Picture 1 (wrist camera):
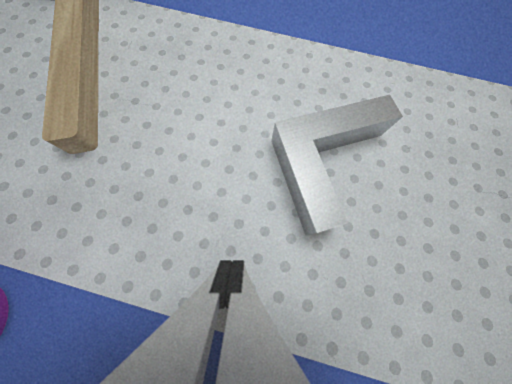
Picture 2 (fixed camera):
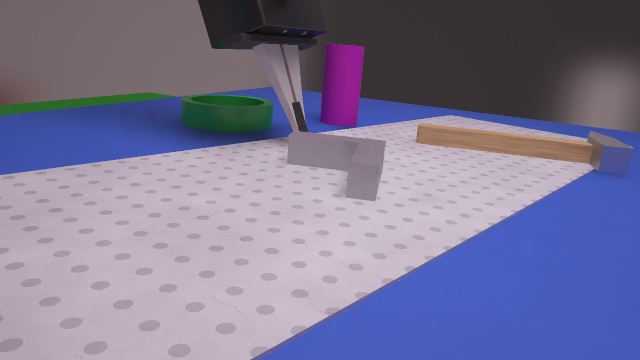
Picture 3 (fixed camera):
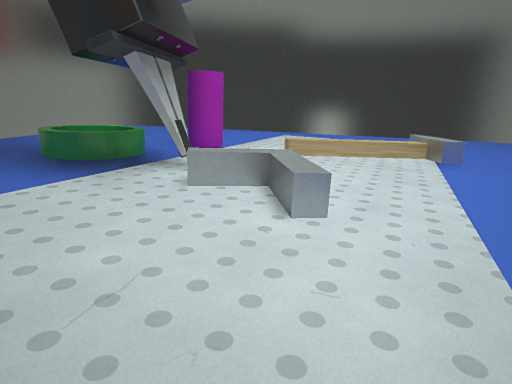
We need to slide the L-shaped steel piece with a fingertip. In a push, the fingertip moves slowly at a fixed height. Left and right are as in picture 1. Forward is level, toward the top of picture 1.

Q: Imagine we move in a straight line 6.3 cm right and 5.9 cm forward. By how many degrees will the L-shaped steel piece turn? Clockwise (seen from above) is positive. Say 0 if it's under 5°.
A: -26
